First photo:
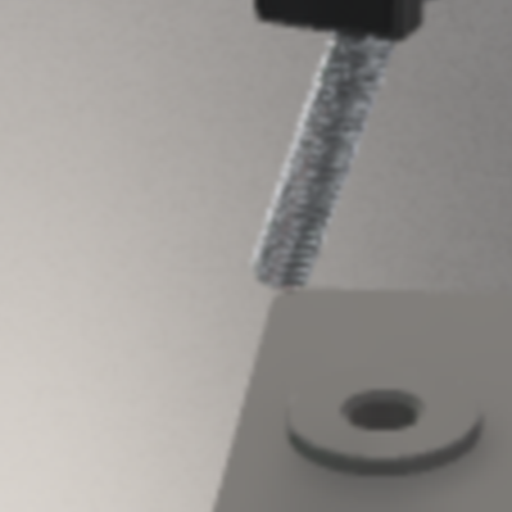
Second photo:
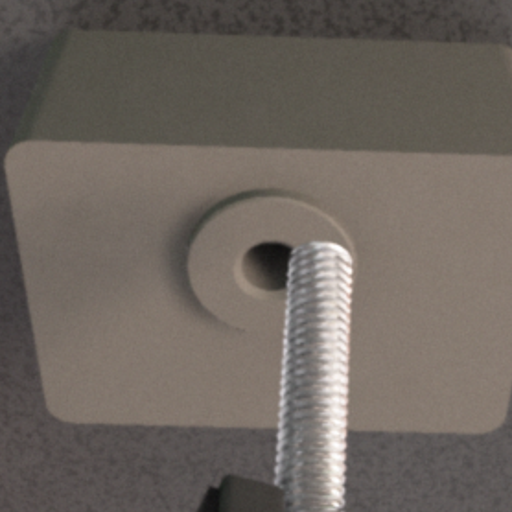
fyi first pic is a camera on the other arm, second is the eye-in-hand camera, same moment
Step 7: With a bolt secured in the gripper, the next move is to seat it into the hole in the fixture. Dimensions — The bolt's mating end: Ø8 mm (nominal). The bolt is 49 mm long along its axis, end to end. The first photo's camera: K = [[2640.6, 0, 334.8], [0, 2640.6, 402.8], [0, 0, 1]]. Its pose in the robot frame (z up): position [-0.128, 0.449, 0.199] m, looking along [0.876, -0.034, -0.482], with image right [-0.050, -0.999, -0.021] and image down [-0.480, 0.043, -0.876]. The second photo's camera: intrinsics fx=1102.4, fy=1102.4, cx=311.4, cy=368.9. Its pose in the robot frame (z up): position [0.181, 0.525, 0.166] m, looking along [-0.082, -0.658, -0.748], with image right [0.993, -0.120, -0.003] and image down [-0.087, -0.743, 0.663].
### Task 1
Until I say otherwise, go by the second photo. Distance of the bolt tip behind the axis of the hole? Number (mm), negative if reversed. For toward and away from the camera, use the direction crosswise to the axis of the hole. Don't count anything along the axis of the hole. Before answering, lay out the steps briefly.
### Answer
The second photo: tip at (320, 257), hole at (271, 271)
The first photo: tip at (278, 275), hole at (383, 409)
Let g be the gap along the axis, d the offset away from the second photo's camera, and s the offset to the right in the second photo
s ≈ 6.6 mm
In the second photo it looks -2.0 mm out along the axis: 0.6 g + 0.8 d - 0.03 s = -2.0
In the first photo it looks 17.2 mm out along the axis: 0.87 g - 0.04 d + 0.48 s = 17.2
Solving: g = 15.5 mm, d = -13.9 mm
So: -13.9

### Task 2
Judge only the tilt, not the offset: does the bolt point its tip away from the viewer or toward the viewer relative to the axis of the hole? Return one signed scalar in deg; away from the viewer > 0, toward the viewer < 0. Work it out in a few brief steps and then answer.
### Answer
If it were straight, the bolt would be seen about 36° from end-on
It's seen about 55° from end-on
Its tail end leans 55 - 36 = 19° away from the viewer, so its tip points toward the viewer
So: -19

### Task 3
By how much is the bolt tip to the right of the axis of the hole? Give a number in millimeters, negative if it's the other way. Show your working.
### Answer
Tip at (320, 257), hole at (271, 271)
Gap along the axis ≈ 15.3 mm
Pushed straight in, it lands at (320, 191)
Its miss has a component of 47.0 px to the right
Scale that way ≈ 7.11 px/mm
Offset = 47.0 / 7.11 = 6.6 mm
So: +6.6
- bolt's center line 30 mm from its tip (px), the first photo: (351, 69)
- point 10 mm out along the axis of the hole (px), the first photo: (382, 339)
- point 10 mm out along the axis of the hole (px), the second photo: (268, 314)
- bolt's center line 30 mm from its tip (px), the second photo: (310, 476)
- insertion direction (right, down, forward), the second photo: [0.00, -0.66, 0.75]
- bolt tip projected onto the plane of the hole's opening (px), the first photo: (282, 382)
